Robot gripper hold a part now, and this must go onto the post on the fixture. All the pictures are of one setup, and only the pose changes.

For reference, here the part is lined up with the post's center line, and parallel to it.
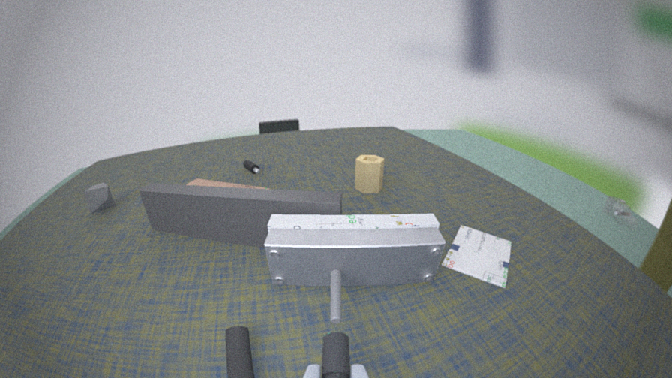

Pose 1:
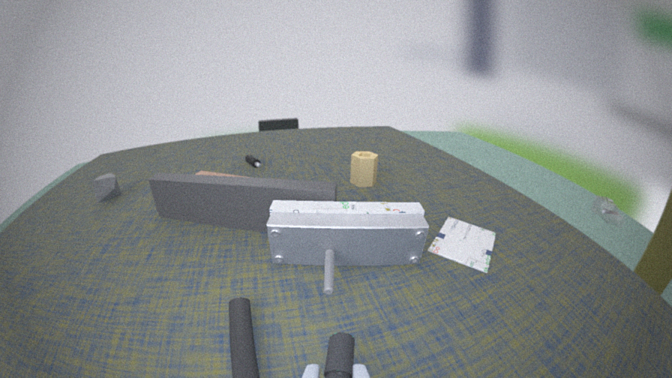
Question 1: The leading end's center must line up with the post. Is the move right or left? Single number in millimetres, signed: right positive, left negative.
-6.6
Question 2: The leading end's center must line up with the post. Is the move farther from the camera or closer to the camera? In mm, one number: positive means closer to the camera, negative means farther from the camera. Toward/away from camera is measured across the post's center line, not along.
0.3
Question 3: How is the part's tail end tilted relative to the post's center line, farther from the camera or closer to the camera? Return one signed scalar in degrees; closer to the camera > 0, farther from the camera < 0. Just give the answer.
4
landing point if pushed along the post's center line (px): (341, 292)

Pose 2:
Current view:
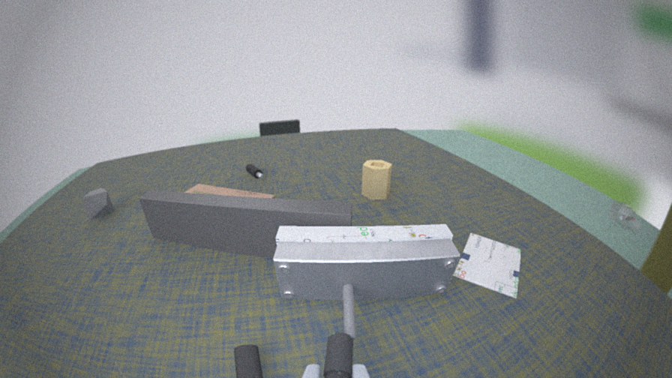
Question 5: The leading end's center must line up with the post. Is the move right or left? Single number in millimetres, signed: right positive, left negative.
4.5
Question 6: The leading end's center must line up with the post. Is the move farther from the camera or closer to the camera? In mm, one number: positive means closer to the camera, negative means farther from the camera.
-1.4
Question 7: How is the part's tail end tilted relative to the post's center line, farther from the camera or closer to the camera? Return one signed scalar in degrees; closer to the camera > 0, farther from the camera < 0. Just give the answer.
6
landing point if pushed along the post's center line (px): (340, 337)

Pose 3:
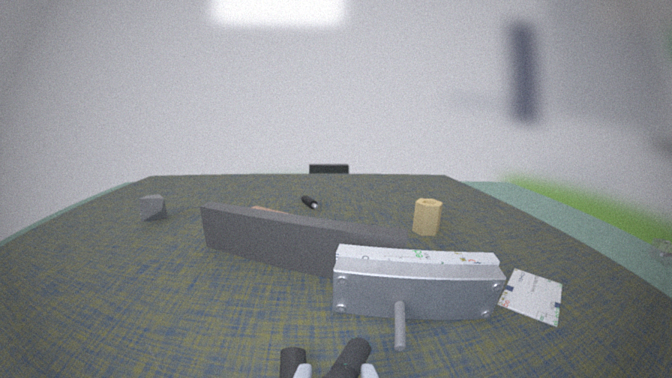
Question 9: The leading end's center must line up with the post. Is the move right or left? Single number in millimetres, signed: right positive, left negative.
18.9
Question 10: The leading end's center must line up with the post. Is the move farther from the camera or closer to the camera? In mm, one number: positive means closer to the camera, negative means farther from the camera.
-1.9
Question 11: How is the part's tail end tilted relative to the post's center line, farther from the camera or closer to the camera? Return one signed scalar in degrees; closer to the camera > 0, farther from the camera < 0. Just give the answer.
12
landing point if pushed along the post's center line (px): (360, 344)

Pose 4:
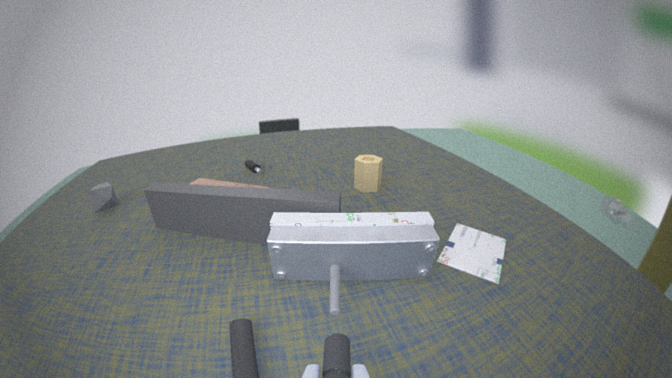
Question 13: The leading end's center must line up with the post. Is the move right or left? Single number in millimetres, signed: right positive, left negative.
-1.2
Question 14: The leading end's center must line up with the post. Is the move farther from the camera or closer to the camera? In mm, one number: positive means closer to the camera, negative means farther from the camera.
-0.1
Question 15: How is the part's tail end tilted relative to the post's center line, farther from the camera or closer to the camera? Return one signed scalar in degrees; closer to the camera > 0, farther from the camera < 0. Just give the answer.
10
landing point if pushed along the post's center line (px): (337, 312)

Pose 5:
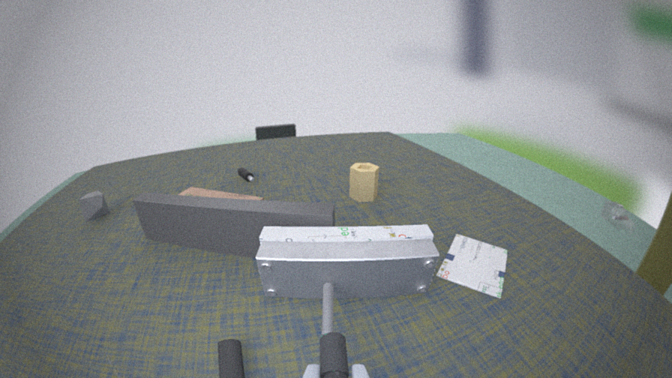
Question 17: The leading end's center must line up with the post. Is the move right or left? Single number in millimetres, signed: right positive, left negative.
-2.3
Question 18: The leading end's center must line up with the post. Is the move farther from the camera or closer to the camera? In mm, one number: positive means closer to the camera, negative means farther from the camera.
-3.2
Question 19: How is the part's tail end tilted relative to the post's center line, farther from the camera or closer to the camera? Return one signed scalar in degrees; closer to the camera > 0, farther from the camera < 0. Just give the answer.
3
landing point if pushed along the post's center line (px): (332, 331)

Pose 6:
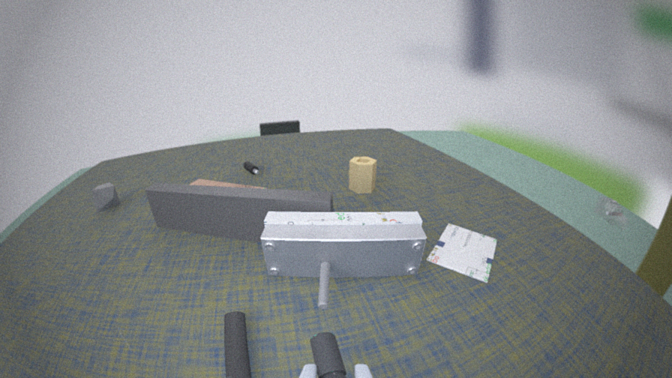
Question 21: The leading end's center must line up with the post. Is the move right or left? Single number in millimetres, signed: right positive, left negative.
-0.5
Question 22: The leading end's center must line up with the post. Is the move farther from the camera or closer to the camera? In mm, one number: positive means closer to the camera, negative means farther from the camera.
-5.2
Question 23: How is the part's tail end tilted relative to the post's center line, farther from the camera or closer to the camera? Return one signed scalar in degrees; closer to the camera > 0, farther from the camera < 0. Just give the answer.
1
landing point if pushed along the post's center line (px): (324, 300)

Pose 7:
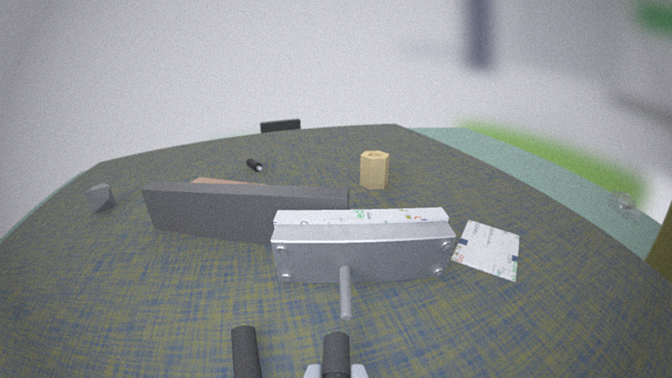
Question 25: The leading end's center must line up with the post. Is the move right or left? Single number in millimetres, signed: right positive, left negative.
4.7
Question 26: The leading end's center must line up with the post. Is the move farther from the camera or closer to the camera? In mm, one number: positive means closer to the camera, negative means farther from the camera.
4.3
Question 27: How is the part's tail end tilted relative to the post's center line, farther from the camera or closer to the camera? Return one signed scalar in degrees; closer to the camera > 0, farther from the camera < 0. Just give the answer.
0
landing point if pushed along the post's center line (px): (336, 323)
